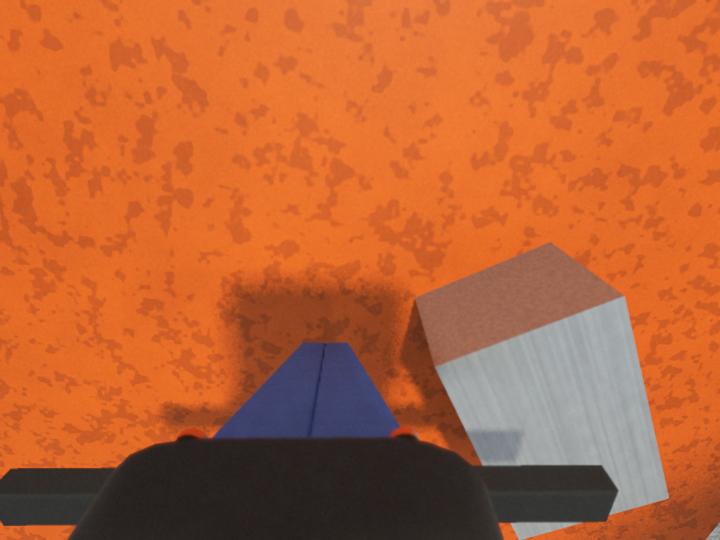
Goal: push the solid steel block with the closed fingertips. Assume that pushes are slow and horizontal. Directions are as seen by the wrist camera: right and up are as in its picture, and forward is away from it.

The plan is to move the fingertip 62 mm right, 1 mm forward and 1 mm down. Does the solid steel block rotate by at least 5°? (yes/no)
yes

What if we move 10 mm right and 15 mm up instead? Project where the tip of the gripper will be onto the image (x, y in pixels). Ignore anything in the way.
(360, 294)

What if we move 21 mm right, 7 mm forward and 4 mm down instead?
(394, 356)

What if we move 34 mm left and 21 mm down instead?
(210, 418)

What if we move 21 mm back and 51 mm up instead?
(317, 151)

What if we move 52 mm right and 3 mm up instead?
(501, 338)
